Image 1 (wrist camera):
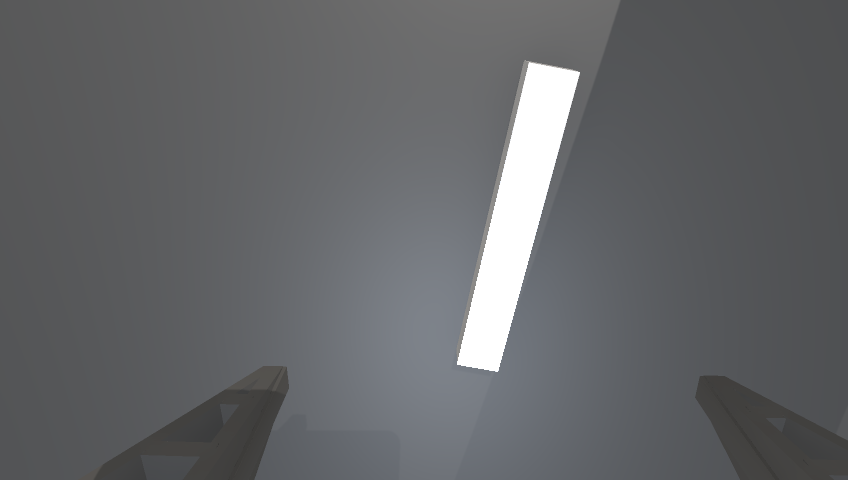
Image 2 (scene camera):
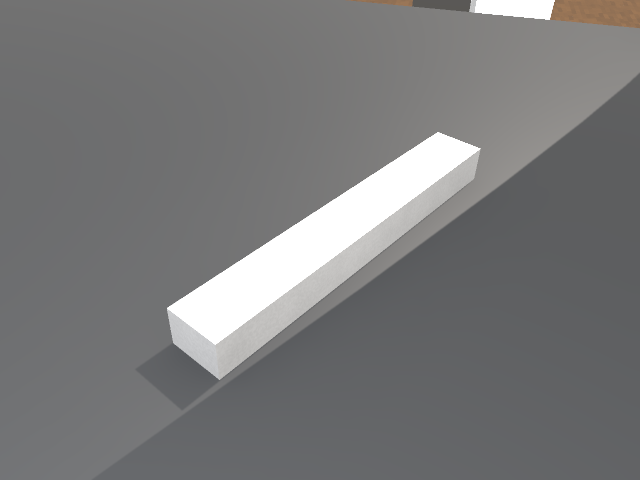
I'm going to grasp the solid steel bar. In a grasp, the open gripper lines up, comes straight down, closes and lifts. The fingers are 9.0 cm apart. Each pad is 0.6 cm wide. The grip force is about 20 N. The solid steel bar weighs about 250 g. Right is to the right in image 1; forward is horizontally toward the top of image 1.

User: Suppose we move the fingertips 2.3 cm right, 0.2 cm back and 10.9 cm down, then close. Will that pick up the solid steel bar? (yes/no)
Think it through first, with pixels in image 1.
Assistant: Open fingertips: (416, 221) and (637, 223)
Their height above the table: 0.8 cm
Way in: clear.
The fingers overlap it by 0.6 cm from their tips.
Width at the pads: 2.0 cm
Once gripped, the pads press on it about 10° from head-on.
Weight: about 250 g
Center of mass: (509, 228), 0.3 cm horizontally from the middle of where it's gripped
The pads can hold that.
Answer: yes

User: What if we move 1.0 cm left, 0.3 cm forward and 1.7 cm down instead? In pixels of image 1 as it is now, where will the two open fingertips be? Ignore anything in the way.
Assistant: (268, 325) and (628, 332)

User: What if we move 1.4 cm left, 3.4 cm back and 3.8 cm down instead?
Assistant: (288, 390) and (576, 397)

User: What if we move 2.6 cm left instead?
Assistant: (172, 374) and (574, 383)

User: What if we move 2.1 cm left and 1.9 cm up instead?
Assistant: (155, 433) and (627, 446)
